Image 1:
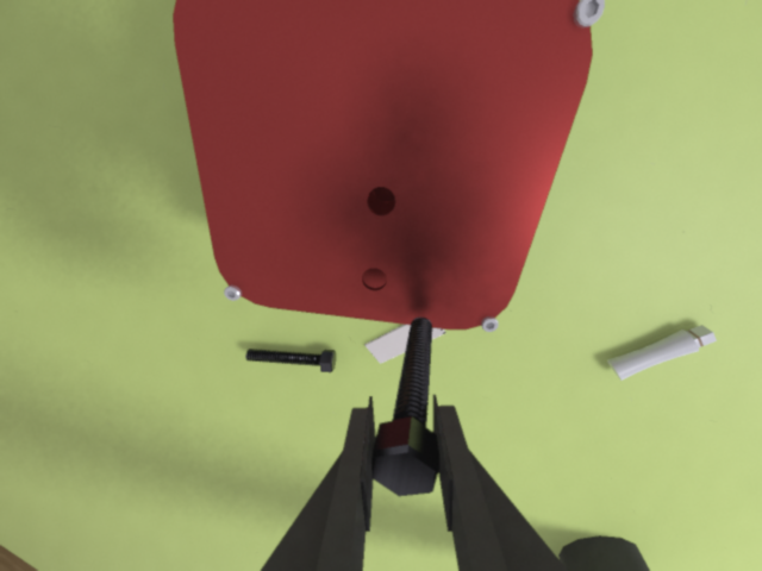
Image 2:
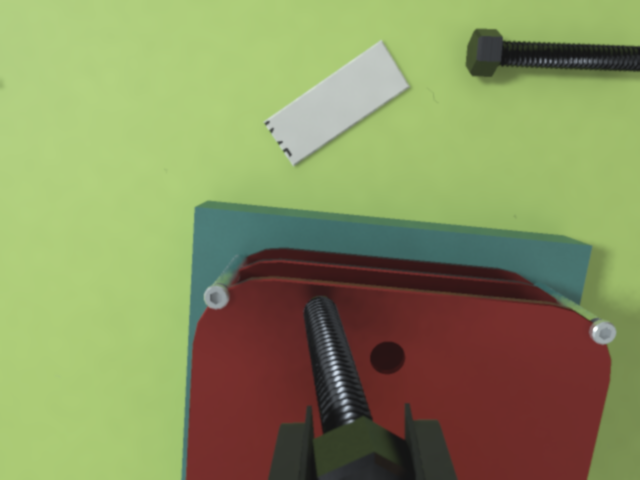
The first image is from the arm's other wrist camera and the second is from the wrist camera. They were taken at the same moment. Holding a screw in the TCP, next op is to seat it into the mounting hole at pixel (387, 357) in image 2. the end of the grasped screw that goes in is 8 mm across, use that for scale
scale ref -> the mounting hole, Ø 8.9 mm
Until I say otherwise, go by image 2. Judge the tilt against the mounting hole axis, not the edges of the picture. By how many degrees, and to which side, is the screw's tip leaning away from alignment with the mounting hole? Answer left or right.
4.7 degrees, left

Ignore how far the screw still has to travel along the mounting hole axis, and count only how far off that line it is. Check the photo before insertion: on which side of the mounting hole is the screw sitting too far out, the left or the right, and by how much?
The left, 14 mm

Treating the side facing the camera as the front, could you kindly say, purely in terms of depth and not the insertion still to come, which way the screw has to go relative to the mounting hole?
Toward the back

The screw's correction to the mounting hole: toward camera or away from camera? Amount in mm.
Away from camera, 18 mm.

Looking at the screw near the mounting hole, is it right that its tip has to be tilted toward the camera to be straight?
No

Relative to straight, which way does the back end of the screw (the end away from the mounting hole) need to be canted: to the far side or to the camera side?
Camera side

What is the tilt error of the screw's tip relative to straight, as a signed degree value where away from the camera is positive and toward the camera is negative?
-5.8°
